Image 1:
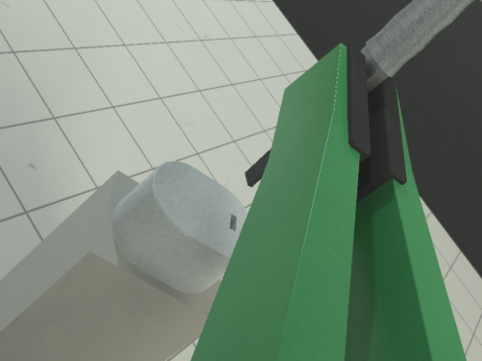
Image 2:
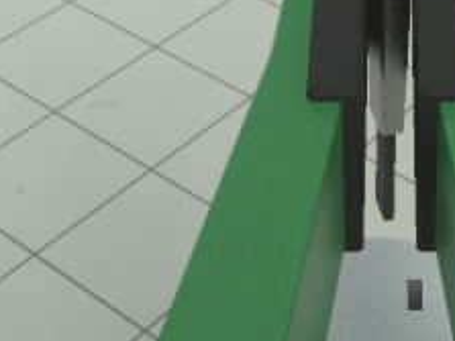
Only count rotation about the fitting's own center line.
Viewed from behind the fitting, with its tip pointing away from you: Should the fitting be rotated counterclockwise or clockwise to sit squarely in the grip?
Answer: clockwise
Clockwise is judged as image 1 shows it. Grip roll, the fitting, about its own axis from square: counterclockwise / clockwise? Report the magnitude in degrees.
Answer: counterclockwise, 13.8°
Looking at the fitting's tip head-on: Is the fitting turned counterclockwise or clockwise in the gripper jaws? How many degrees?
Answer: clockwise, 13.8°
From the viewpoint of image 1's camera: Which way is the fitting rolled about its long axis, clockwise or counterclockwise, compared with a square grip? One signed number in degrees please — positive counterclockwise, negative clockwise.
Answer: 13.8
